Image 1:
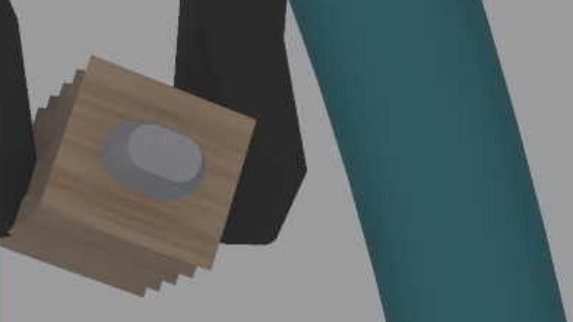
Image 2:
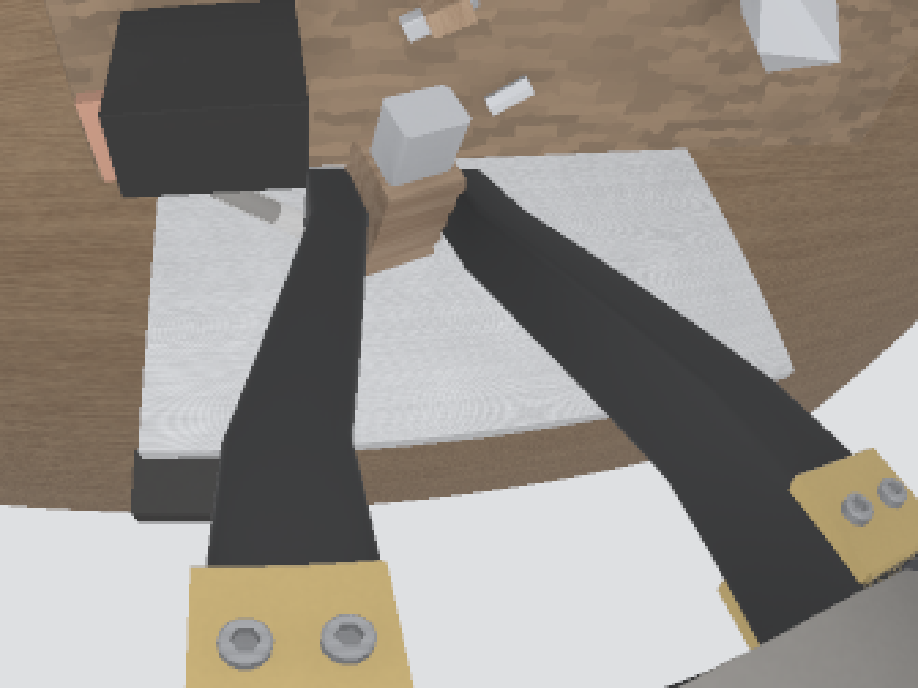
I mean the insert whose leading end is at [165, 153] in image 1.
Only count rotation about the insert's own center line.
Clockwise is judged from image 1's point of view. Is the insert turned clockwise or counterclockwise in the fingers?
Clockwise

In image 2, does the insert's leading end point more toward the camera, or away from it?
Away

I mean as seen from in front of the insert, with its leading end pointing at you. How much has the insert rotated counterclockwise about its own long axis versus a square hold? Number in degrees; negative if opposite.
-18

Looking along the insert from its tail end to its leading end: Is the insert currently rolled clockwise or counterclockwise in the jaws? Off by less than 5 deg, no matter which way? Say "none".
Counterclockwise

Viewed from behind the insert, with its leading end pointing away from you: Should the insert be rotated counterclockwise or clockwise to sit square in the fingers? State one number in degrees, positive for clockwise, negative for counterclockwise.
18
